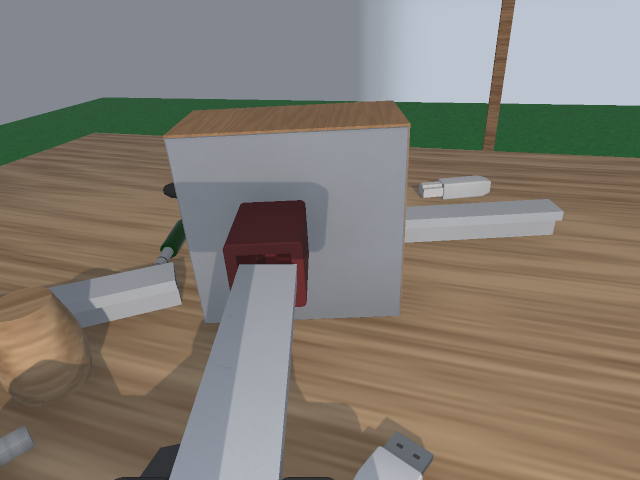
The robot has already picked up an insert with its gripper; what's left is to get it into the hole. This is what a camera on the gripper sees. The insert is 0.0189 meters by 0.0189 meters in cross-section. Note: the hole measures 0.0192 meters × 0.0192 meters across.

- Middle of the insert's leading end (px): (269, 288)
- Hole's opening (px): (266, 277)
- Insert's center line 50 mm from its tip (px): (248, 404)
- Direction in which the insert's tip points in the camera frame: [-0.01, -0.44, 0.90]
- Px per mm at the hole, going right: 2.8
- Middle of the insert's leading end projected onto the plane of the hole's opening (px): (272, 274)
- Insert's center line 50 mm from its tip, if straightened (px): (247, 410)
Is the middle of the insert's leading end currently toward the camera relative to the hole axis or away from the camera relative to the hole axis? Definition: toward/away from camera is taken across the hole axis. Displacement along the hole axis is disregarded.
Toward
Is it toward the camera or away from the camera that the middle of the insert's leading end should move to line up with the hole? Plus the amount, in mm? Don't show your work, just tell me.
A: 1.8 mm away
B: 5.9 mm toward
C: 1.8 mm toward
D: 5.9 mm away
A
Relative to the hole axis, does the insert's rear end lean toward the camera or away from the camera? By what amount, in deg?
Toward, 3°
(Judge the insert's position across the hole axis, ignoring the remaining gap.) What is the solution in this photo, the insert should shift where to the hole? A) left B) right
A
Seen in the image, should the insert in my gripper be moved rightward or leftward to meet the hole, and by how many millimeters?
Leftward, 1.9 mm
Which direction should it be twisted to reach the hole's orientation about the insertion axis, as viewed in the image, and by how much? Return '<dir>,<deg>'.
counterclockwise,3
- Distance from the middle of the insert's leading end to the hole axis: 2.6 mm
